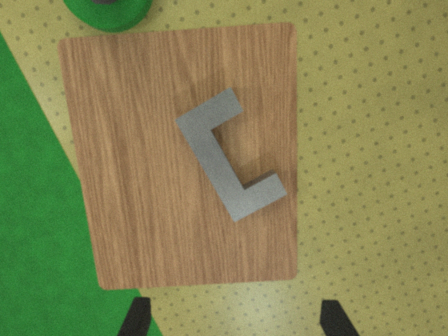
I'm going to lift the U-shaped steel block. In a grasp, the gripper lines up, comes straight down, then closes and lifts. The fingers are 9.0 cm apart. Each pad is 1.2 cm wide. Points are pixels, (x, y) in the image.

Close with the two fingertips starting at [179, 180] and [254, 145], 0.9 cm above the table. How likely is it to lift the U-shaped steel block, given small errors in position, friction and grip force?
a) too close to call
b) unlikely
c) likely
c
